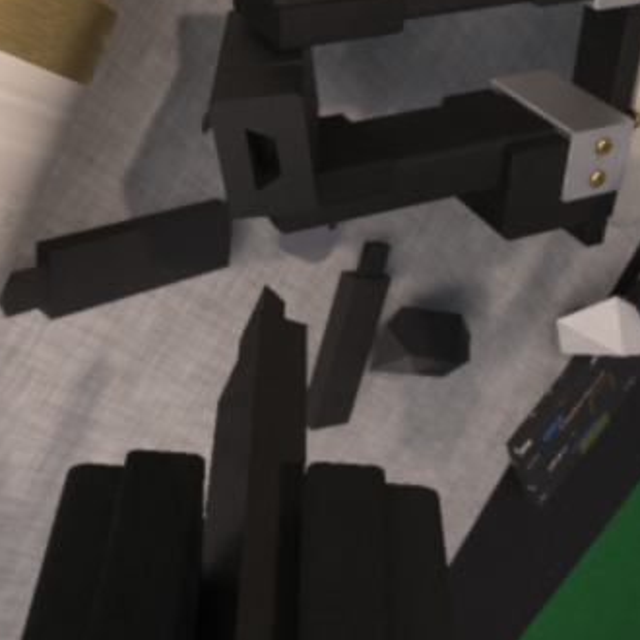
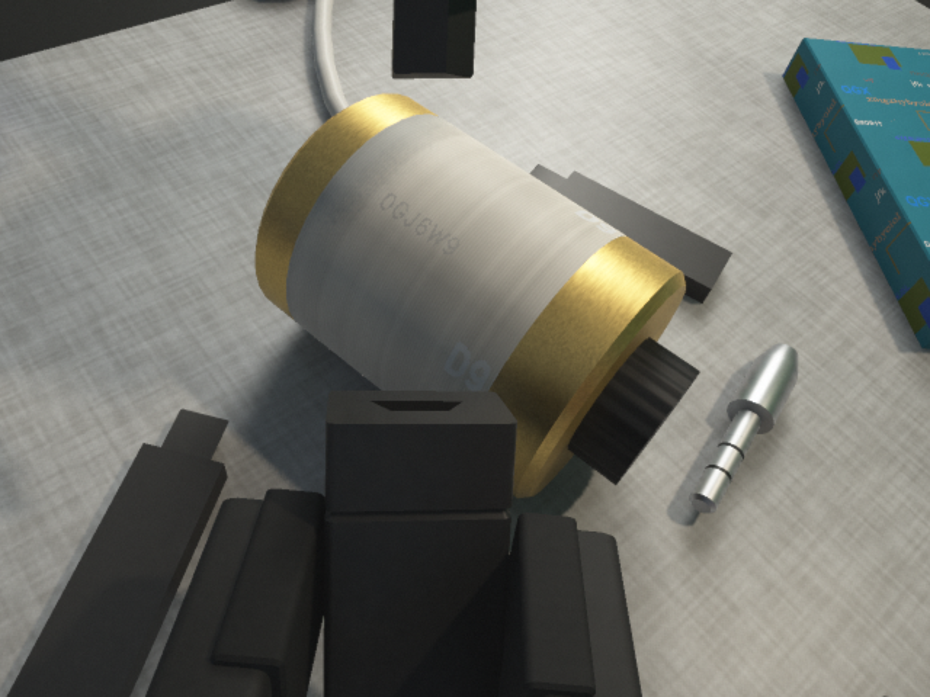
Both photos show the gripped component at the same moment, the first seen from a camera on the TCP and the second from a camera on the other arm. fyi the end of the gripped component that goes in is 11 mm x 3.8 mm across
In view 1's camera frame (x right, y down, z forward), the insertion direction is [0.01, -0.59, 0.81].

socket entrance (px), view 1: (264, 159)
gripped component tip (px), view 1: (264, 314)
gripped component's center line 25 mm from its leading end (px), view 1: (255, 444)
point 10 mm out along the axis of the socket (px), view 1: (261, 189)
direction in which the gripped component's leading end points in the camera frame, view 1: [0.01, -0.59, 0.81]
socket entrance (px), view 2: (418, 405)
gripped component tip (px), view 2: (425, 76)
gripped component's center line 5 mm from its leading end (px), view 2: (426, 32)
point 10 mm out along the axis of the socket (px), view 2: (421, 333)
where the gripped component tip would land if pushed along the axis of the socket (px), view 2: (414, 410)
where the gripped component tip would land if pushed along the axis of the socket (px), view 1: (276, 161)
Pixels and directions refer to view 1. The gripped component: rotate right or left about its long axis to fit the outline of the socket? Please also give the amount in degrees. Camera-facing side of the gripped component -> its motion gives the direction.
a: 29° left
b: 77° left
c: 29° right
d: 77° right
a
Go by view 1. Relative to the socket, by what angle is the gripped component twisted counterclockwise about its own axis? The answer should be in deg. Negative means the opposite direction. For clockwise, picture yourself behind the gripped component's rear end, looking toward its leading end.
-29
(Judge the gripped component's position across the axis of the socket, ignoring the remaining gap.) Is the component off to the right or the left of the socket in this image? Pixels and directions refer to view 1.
The right
